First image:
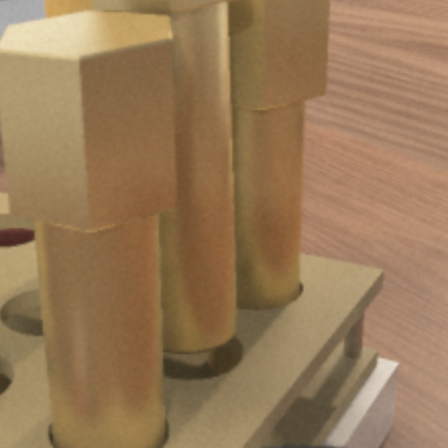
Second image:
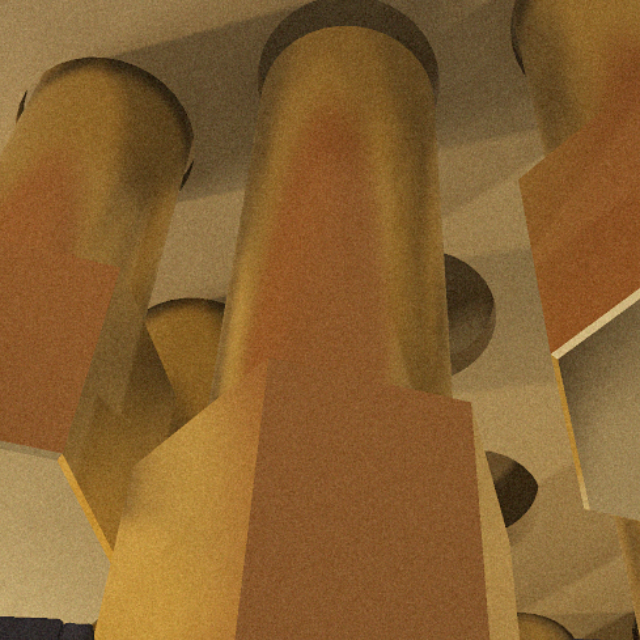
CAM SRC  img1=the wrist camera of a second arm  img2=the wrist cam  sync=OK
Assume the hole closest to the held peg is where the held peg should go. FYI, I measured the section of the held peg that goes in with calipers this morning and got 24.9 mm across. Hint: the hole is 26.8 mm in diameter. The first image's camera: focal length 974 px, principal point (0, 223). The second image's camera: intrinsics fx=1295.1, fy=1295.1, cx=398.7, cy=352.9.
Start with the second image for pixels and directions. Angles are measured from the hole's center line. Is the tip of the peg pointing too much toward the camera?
Yes
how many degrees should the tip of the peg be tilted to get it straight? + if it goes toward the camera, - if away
-2°
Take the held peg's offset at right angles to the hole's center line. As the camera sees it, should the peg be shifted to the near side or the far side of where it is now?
the near side
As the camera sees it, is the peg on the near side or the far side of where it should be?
the far side
